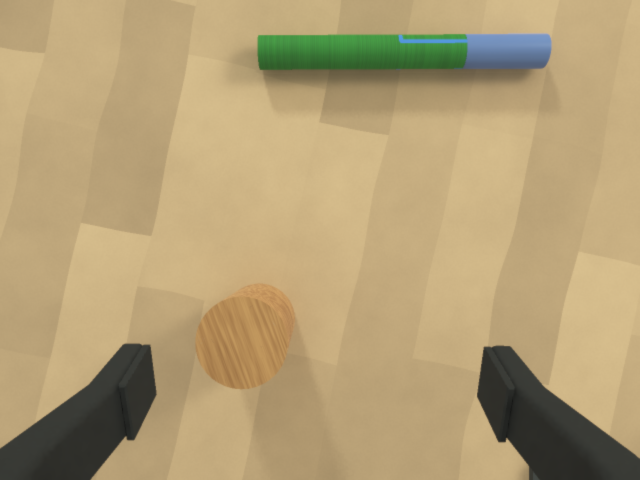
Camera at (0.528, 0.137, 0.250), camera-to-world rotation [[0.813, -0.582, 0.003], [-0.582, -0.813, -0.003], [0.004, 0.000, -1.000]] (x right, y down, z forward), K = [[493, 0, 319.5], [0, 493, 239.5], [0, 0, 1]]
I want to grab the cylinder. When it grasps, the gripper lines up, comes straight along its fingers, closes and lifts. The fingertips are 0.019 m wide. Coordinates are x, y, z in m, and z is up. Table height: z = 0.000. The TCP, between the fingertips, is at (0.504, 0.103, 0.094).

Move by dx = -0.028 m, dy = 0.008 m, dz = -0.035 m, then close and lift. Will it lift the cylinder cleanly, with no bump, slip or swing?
No.
